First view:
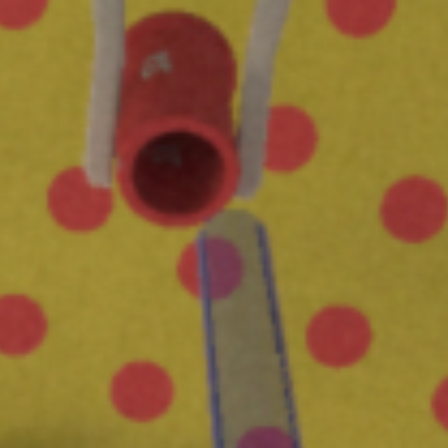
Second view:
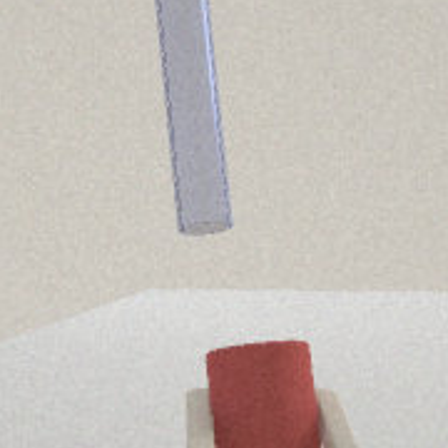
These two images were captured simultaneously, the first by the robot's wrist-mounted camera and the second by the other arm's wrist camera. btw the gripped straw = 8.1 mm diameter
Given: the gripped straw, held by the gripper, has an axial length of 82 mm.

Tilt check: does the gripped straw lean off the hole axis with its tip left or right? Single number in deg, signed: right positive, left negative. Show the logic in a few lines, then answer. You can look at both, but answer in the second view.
Tip at (205, 228)
30 mm back along its center line: (185, 34)
If it were straight, that would be at (185, 34)
The difference has a component of 0.0 px right
At about 6.65 px/mm, that's 0.0 / 6.65 = 0.0 mm
Its rear end leans asin(0.0 / 30) = 0° that way
Answer: 0

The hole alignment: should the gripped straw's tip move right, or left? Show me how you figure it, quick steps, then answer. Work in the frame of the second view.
Tip at (205, 228), hole at (256, 347)
Gap along the axis ≈ 18.3 mm
Pushed straight in, it lands at (218, 351)
Its miss has a component of 38.4 px left
Scale that way ≈ 6.91 px/mm
Offset = 38.4 / 6.91 = 5.6 mm
Answer: right

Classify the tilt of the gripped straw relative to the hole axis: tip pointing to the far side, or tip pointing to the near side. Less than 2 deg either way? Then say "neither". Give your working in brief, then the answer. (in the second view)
Tip at (205, 228)
30 mm back along its center line: (185, 34)
If it were straight, that would be at (185, 34)
The difference has a component of 0.0 px to the near side
At about 2.96 px/mm, that's 0.0 / 2.96 = 0.0 mm
Its rear end leans asin(0.0 / 30) = 0° that way
Answer: neither
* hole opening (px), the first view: (178, 174)
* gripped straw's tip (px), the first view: (232, 241)
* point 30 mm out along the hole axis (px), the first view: (185, 291)
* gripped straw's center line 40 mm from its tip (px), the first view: (256, 438)
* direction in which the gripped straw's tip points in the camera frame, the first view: [0.01, -0.56, 0.83]
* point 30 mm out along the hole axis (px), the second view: (235, 148)
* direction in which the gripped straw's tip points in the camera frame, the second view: [0.10, 0.99, -0.11]
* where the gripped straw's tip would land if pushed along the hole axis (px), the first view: (224, 173)
